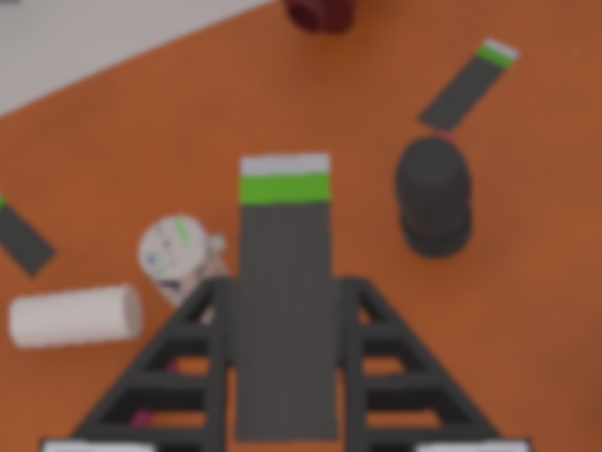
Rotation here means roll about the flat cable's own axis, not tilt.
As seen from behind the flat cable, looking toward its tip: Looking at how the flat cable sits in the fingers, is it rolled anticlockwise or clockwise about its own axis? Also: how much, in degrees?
Anticlockwise, 4.0 degrees
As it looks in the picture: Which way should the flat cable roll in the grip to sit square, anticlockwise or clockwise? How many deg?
Clockwise, 4.0 degrees
